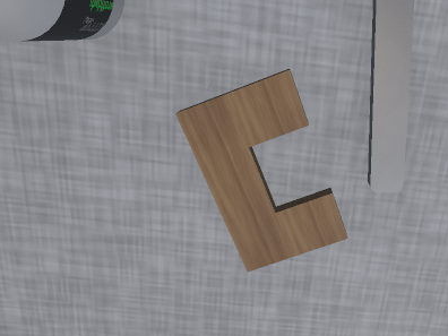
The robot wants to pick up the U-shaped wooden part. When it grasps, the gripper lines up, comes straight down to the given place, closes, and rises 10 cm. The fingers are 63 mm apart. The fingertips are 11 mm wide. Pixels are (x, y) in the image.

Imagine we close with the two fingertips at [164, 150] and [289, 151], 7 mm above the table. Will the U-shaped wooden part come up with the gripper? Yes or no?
Yes
